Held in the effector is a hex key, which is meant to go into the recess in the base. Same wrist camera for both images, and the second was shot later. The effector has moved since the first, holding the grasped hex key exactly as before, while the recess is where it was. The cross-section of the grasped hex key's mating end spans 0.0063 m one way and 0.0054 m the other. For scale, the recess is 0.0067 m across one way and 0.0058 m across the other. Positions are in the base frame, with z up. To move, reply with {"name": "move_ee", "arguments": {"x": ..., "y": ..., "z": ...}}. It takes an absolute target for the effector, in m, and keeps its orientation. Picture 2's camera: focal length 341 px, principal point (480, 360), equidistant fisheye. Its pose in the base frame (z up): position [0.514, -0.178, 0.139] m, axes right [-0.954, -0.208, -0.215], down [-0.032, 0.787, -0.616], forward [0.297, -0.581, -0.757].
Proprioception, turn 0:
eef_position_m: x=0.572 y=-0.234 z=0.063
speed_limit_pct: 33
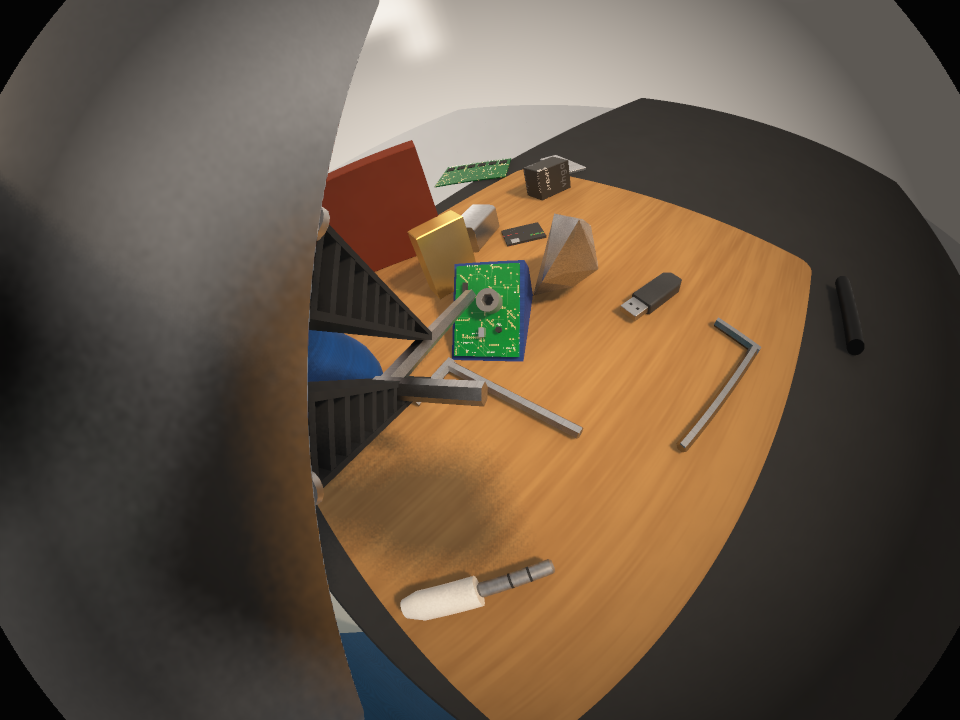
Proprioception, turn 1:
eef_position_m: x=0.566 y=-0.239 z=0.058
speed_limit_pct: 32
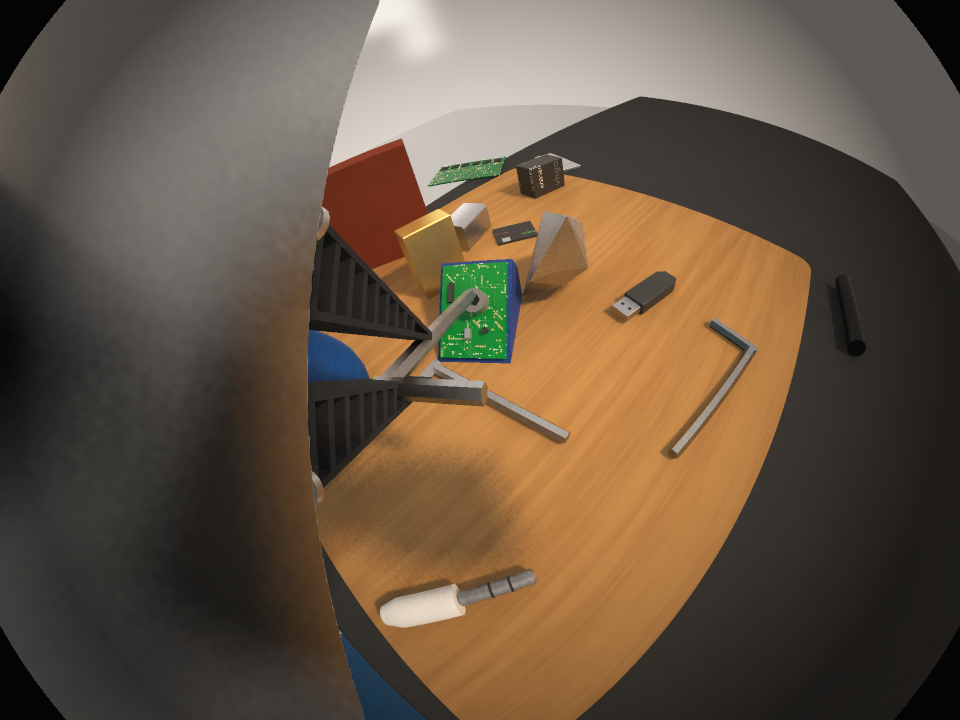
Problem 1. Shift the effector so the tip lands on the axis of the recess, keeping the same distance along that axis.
{"name": "move_ee", "arguments": {"x": 0.569, "y": -0.239, "z": 0.058}}

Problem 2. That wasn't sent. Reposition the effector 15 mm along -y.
{"name": "move_ee", "arguments": {"x": 0.566, "y": -0.254, "z": 0.058}}
